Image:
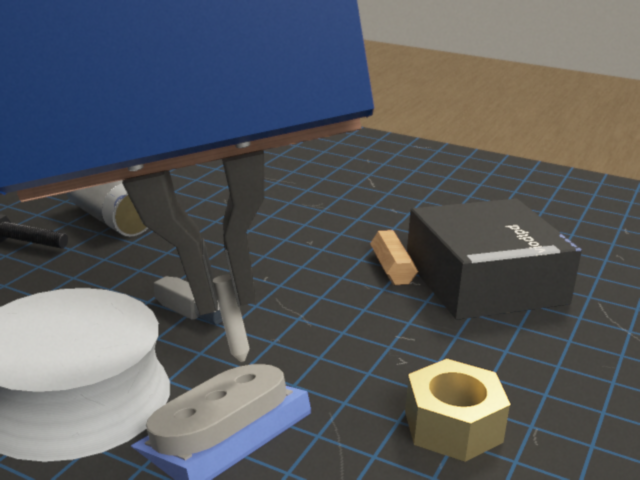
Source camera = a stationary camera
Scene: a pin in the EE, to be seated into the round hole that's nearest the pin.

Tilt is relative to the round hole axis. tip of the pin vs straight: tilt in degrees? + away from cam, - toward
+5°

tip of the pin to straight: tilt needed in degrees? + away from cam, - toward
-5°

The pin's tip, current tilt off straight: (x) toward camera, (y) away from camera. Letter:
y
